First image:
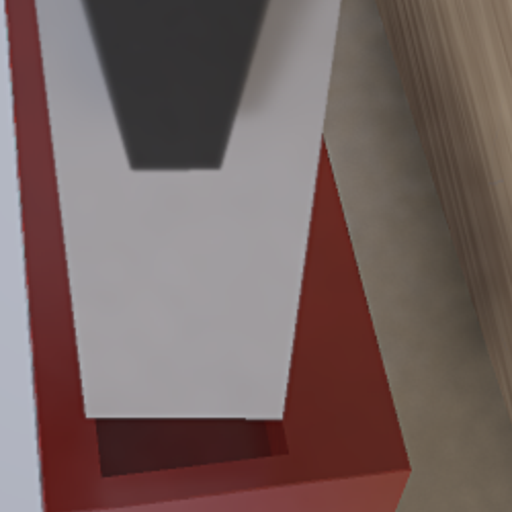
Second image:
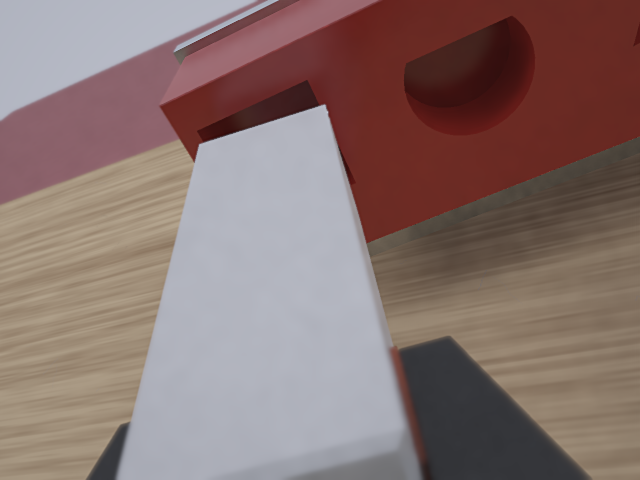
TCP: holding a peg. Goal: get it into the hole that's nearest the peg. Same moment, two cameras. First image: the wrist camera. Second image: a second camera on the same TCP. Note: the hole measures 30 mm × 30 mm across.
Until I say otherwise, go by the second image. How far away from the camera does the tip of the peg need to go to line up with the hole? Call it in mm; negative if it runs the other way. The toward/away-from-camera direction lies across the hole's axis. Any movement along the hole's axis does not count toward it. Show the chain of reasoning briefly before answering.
The second image: tip at [282, 179], hole at [278, 157]
The first image: tip at [183, 336], hole at [182, 379]
Let g be the gap along the axis, d the offset away from the second image's camera, and s the offset to the right in the second image
s ≈ 1.2 mm
In the second image it looks 5.0 mm out along the axis: 0.42 g + 0.91 d - 0.01 s = 5.0
In the first image it looks 6.7 mm out along the axis: 0.43 g - 0.31 d + 0.85 s = 6.7
Solving: g = 12.9 mm, d = -0.4 mm
Answer: 0.4
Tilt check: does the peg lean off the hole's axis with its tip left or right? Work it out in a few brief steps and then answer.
Tip at [282, 179]
50 mm back along its center line: [288, 310]
If it were straight, that would be at [276, 315]
The difference has a component of 12.2 px right
At about 6.04 px/mm, that's 12.2 / 6.04 = 2.0 mm
Its back end leans asin(2.0 / 50) = 2° that way, so its tip points left
Answer: left
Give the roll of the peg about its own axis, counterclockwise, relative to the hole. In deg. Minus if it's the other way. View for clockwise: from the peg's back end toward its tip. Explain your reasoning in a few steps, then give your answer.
Across its tip, its midline runs from [228, 195] to [337, 162]
Matched to the hole, that would run from [231, 202] to [334, 155]
So it's rolled about 8° clockwise
Answer: -8
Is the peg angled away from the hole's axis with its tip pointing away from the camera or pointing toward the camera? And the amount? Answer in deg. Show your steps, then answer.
If it were straight, the peg would be seen about 27° from end-on
It's seen about 26° from end-on
Its back end leans 27 - 26 = 1° toward the camera, so its tip points away from the camera
Answer: away, 1 degree
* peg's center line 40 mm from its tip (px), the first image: [184, 183]
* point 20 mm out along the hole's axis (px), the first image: [183, 321]
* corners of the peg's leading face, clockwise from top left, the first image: [101, 264], [264, 264], [273, 414], [94, 414]
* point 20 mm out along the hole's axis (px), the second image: [276, 195]
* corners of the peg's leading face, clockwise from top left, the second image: [206, 145], [321, 109], [352, 210], [248, 241]
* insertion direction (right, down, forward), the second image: [-0.02, -0.54, 0.84]
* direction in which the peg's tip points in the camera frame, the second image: [-0.06, -0.53, 0.85]
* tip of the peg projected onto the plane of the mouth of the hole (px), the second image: [283, 156]
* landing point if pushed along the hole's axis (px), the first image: [182, 372]
